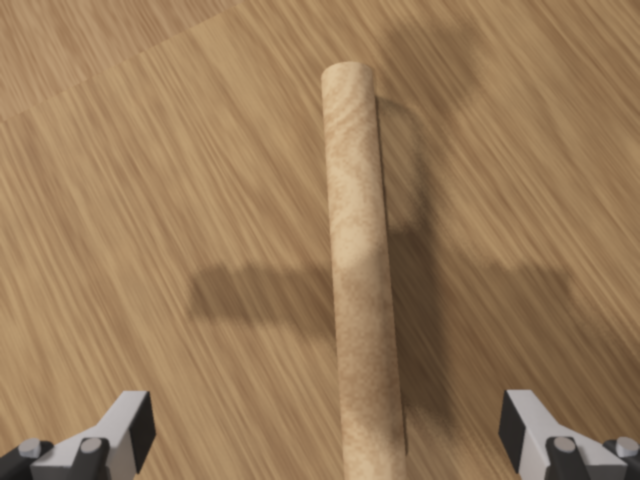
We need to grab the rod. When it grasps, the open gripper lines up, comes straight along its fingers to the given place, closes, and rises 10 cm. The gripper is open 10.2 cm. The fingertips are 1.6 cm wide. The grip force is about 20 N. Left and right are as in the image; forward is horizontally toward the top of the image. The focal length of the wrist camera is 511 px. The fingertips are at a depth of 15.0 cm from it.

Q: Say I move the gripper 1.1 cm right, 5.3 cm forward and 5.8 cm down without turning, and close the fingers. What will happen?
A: The fingers miss it, and close on air.
